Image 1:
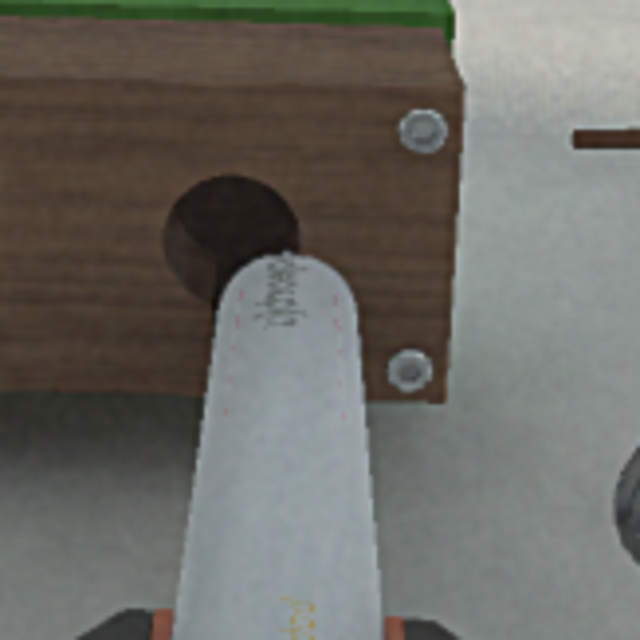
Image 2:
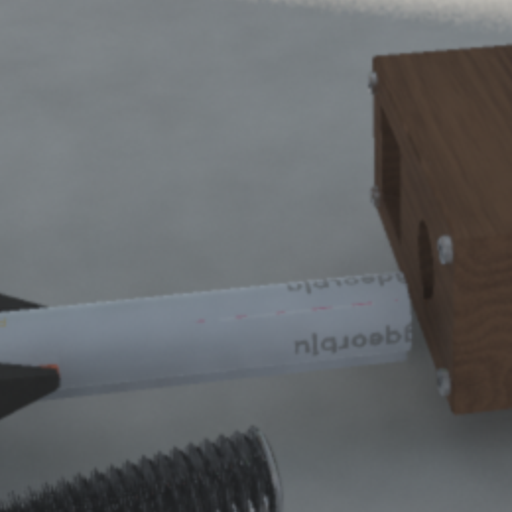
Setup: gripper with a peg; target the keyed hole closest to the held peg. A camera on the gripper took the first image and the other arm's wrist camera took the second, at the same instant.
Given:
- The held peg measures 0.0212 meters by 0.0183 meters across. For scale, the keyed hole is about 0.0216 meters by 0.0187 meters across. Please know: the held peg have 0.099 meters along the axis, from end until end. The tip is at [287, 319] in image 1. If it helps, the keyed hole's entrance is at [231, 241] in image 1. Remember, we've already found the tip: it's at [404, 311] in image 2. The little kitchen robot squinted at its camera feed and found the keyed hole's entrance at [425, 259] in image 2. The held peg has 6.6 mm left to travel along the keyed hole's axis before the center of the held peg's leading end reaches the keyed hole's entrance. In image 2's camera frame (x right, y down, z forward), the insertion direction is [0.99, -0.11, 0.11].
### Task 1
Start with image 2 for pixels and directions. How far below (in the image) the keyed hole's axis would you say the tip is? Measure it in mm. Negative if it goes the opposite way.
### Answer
11

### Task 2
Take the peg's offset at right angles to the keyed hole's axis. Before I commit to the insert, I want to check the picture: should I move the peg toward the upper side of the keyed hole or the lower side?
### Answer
Move it toward the upper side in the picture.

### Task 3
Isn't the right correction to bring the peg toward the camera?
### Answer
No

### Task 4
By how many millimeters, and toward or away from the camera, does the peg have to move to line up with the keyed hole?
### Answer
2 mm away from the camera.
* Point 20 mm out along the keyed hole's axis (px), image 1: [225, 291]
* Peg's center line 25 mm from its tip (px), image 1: [285, 393]
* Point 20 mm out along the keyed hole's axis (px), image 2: [340, 268]
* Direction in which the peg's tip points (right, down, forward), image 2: [0.99, -0.11, 0.11]
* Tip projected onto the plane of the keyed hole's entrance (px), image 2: [432, 308]
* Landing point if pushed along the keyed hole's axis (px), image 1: [287, 302]
